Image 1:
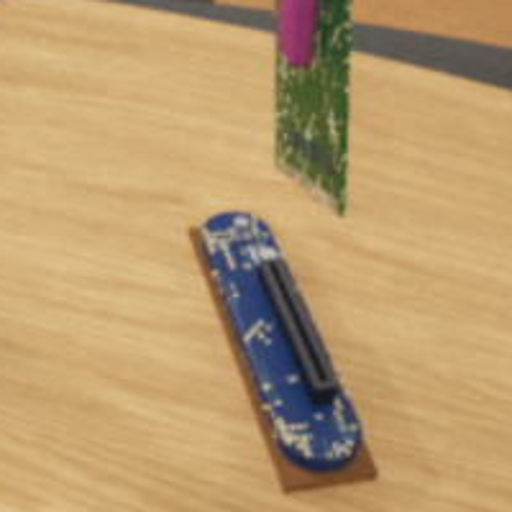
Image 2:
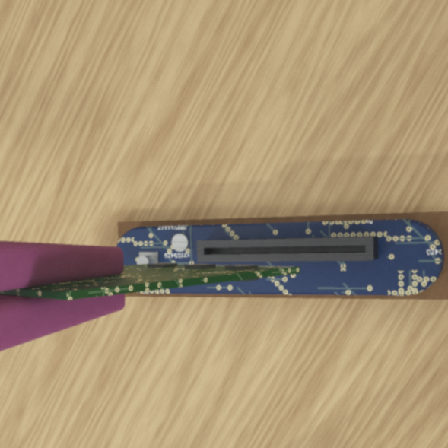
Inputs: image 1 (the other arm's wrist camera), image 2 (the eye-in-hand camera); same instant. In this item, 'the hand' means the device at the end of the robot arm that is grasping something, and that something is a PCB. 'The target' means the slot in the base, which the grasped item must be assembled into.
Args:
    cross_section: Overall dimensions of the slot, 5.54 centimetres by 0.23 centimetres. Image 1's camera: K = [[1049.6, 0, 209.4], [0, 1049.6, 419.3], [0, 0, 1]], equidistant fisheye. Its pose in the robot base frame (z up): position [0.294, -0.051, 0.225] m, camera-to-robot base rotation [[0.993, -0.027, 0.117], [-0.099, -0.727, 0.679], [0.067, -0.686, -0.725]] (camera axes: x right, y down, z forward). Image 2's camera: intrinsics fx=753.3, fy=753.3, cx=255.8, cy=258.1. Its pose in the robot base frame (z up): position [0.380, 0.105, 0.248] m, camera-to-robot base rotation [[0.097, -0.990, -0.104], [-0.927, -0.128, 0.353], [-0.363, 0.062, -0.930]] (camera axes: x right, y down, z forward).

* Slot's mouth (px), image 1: (296, 318)
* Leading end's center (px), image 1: (307, 190)
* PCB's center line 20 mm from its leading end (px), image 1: (308, 119)
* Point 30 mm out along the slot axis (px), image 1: (309, 239)
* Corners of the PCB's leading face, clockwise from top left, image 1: (275, 168), (280, 168), (344, 216), (338, 216)
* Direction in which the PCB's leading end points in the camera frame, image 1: [0.01, 0.89, 0.46]
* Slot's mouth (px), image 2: (281, 250)
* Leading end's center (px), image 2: (219, 267)
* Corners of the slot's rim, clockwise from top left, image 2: (203, 247), (365, 245), (365, 252), (204, 254)
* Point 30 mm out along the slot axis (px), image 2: (246, 255)
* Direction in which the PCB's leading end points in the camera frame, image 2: [0.66, -0.06, 0.75]
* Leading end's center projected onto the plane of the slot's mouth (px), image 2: (278, 257)
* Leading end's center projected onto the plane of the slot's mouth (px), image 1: (288, 316)

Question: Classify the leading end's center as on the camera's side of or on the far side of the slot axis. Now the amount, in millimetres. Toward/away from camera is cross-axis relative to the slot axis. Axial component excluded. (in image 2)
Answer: Far side, 1.5 mm

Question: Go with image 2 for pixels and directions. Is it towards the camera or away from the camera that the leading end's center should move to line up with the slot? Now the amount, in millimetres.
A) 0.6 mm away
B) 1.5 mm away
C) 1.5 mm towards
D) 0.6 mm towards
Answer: C

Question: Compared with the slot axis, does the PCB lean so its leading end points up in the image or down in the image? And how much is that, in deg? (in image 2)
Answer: Down, 3.1°

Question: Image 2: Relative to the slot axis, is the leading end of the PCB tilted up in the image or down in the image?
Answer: Down

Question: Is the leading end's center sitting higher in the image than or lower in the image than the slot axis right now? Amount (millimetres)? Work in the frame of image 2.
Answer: Lower, 2.2 mm

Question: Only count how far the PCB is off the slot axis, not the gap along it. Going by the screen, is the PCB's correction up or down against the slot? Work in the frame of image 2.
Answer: The correction is up on the screen.

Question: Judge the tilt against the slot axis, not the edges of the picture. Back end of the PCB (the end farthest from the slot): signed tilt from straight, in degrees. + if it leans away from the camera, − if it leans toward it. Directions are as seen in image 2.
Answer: 19.4°

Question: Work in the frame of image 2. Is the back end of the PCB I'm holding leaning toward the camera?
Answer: No.
